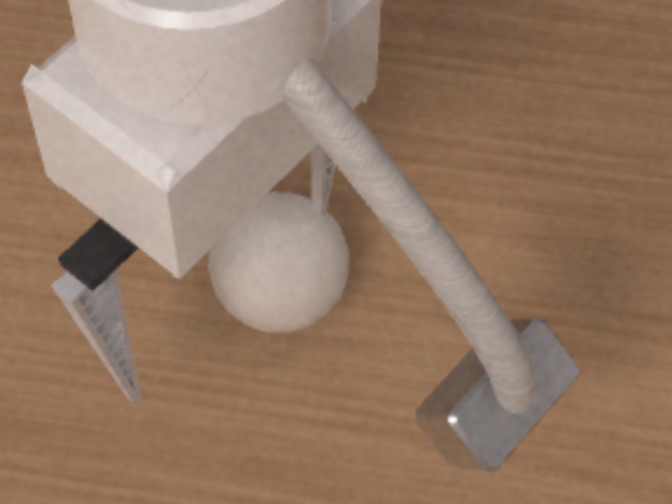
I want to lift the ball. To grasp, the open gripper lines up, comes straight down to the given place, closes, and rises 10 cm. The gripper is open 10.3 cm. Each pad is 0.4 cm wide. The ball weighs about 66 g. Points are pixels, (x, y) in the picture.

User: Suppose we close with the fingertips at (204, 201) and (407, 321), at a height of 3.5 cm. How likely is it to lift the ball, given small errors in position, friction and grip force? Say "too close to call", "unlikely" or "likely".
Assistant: likely
